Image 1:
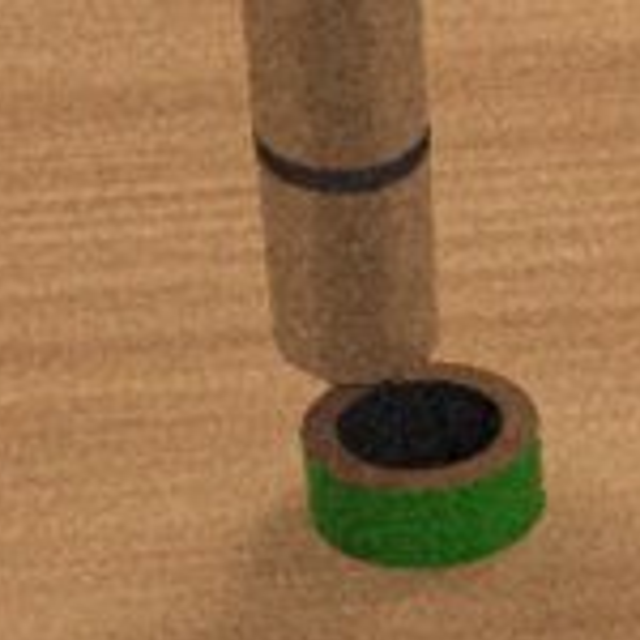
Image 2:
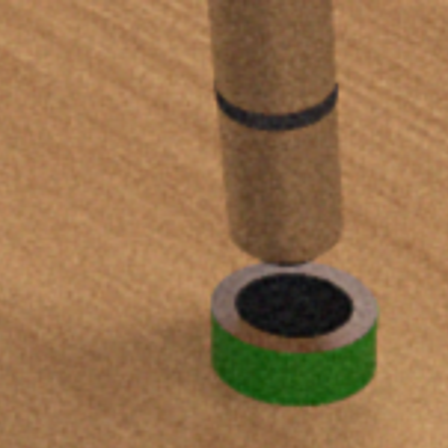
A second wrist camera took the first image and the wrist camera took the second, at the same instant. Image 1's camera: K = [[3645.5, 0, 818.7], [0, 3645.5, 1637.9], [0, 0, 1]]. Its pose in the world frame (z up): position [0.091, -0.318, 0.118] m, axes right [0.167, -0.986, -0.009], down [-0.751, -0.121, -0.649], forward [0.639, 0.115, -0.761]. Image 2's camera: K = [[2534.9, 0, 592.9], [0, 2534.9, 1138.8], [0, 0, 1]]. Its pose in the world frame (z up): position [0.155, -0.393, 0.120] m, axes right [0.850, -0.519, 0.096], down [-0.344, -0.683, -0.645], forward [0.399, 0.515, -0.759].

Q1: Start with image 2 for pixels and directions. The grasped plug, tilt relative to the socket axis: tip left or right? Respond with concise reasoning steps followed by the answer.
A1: Tip at (286, 241)
10 mm back along its center line: (275, 77)
If it were straight, that would be at (287, 65)
The difference has a component of 12.0 px left
At about 19.41 px/mm, that's 12.0 / 19.41 = 0.6 mm
Its tail end leans asin(0.6 / 10) = 3° that way, so its tip points right
=> Right
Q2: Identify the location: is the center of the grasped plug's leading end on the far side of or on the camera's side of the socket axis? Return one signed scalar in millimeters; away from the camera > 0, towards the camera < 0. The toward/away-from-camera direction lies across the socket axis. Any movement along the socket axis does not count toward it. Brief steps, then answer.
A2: Image 2: tip at (286, 241), socket at (294, 305)
Image 1: tip at (358, 352), socket at (419, 425)
Let g be the gap along the axis, d the offset away from image 2's camera, and s the offset to the right in image 2
s ≈ -0.4 mm
In image 2 it looks 3.4 mm out along the axis: 0.85 g + 0.53 d = 3.4
In image 1 it looks -2.0 mm across the axis (right is positive): -0.72 d + 0.69 s = -2.0
Solving: g = 2.5 mm, d = 2.4 mm
=> 2.4
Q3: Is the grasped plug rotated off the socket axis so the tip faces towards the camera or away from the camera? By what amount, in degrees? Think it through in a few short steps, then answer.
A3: Tip at (286, 241)
10 mm back along its center line: (275, 77)
If it were straight, that would be at (287, 65)
The difference has a component of 10.3 px towards the camera
At about 9.52 px/mm, that's 10.3 / 9.52 = 1.1 mm
Its tail end leans asin(1.1 / 10) = 6° that way, so its tip points away from the camera
=> 6° away
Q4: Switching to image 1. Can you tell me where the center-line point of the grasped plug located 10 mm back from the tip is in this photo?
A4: (340, 116)
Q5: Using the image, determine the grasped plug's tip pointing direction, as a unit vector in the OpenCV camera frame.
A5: [-0.04, 0.56, 0.83]
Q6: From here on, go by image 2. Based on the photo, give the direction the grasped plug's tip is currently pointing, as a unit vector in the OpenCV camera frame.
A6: [-0.04, 0.56, 0.83]
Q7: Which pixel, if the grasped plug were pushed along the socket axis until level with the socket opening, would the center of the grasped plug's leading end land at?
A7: (286, 281)
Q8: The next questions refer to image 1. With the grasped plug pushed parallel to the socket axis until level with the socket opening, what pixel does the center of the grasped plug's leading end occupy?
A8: (364, 410)
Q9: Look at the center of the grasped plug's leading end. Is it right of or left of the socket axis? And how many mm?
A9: 2.0 mm left
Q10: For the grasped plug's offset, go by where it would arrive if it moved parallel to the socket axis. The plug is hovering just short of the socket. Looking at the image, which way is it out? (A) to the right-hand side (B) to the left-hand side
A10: B
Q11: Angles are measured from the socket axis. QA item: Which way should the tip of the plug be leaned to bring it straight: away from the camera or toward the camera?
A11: The tip should be leaned 7° toward the camera.
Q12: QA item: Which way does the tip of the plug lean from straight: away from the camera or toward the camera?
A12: The tip leans 7° away from the camera.
